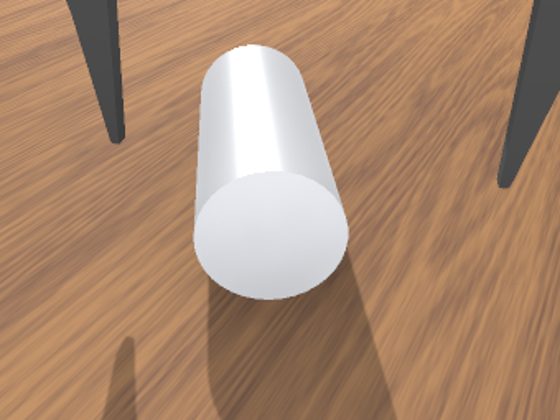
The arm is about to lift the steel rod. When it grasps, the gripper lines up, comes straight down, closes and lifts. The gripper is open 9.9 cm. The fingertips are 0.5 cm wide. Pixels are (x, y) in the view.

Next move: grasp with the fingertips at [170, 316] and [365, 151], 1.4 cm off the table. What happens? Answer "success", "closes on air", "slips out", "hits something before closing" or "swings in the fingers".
slips out
